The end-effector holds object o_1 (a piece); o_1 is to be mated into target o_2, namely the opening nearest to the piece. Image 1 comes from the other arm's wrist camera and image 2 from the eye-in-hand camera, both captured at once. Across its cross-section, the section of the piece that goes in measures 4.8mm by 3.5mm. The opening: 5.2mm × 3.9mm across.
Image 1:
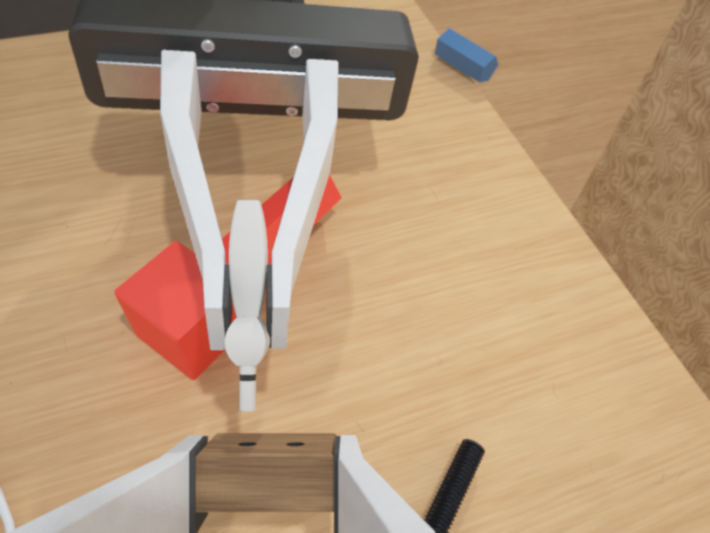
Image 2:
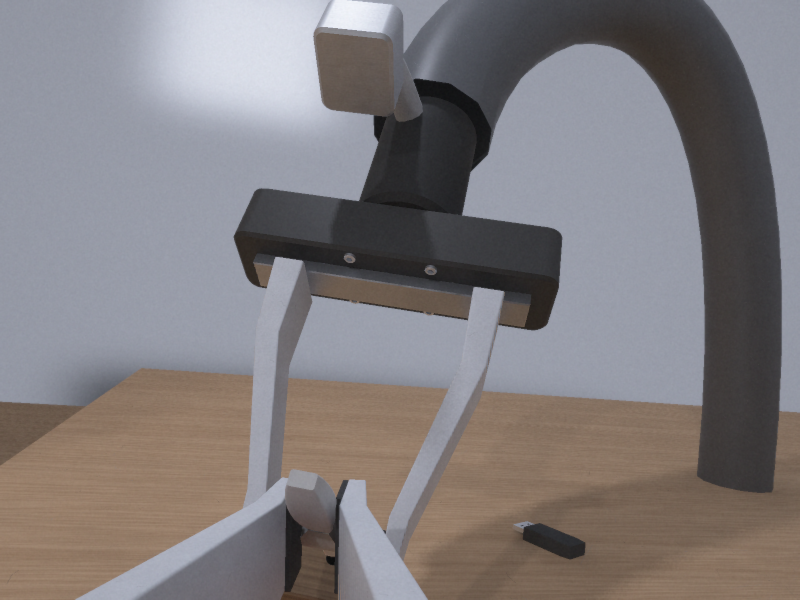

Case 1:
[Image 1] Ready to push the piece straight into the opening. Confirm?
Yes. It's lined up and straight, so slide it straight in.

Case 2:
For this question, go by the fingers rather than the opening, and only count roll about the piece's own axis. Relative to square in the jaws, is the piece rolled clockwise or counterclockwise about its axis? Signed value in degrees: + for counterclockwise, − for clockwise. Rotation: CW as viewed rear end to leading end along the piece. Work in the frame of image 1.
-9.4
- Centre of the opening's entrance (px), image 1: (247, 444)
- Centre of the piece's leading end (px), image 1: (247, 409)
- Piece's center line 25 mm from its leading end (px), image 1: (248, 324)
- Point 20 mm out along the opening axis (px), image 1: (247, 375)
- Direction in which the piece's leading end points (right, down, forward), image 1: [0.00, 1.00, -0.02]
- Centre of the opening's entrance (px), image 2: (334, 558)
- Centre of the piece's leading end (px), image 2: (331, 550)
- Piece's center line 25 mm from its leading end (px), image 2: (321, 526)
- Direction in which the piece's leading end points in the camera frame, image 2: [0.02, 0.57, 0.82]
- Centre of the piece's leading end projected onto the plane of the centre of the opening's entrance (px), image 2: (334, 558)
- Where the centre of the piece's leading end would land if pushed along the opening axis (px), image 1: (247, 444)
